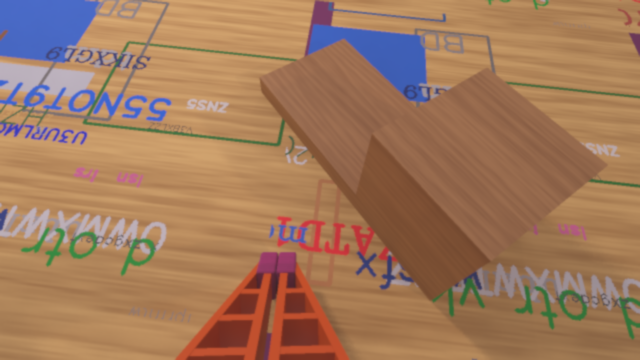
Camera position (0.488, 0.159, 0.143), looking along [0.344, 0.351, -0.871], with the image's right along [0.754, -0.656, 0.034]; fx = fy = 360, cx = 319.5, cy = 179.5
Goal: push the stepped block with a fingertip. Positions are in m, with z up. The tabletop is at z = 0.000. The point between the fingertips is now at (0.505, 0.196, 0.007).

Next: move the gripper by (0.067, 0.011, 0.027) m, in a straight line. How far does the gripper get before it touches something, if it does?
About 0.039 m

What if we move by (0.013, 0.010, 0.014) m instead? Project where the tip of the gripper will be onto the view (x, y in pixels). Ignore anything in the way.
(288, 210)

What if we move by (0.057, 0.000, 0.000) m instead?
(382, 181)

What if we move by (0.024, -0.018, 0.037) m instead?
(372, 221)
